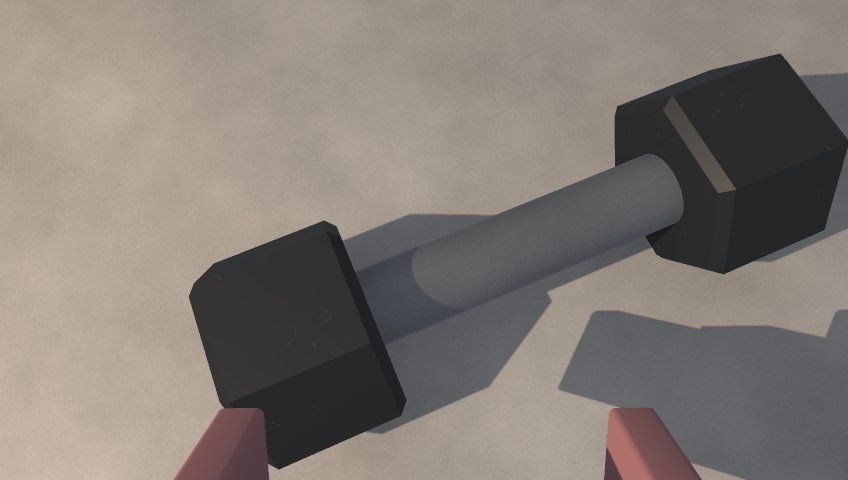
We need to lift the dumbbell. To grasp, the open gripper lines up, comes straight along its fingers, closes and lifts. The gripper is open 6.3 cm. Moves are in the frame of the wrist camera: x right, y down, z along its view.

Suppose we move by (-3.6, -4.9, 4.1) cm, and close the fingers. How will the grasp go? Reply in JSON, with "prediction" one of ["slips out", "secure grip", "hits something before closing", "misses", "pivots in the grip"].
{"prediction": "misses"}

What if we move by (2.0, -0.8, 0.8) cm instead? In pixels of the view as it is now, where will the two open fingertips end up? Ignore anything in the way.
(380, 404) and (693, 404)

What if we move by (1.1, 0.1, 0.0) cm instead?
(328, 461) and (662, 461)

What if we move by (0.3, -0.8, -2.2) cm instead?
(253, 457) and (666, 457)

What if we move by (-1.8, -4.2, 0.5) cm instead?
(186, 234) and (503, 232)

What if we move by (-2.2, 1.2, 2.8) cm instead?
(207, 462) and (474, 463)

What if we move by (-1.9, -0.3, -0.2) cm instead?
(165, 444) and (502, 443)

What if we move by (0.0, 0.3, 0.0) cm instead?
(269, 471) and (603, 471)
